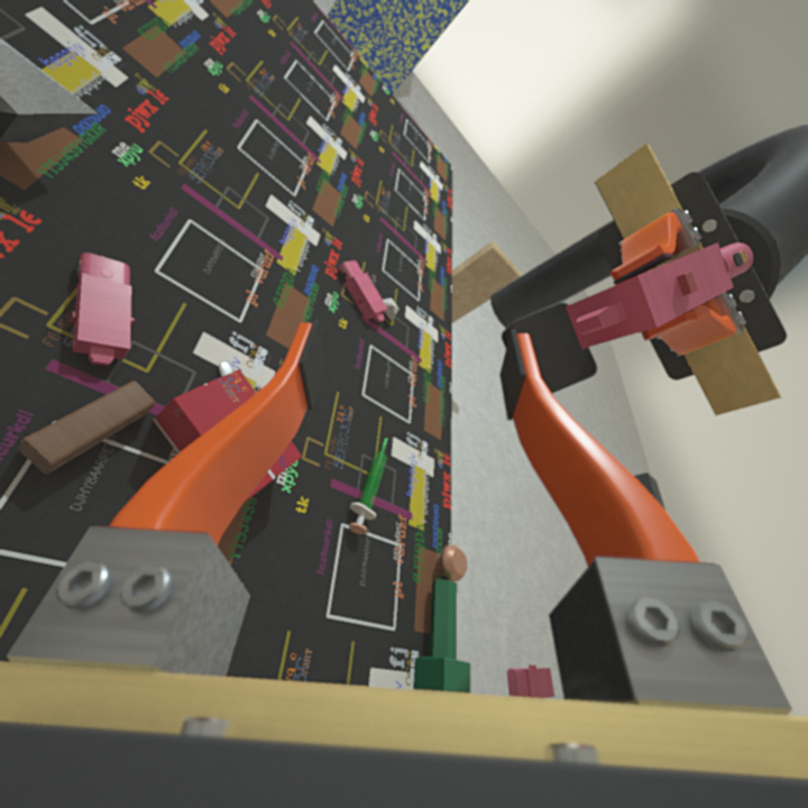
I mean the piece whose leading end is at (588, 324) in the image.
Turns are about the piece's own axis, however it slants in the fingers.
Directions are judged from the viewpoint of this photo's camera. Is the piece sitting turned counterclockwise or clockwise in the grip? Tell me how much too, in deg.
Clockwise, 7 deg
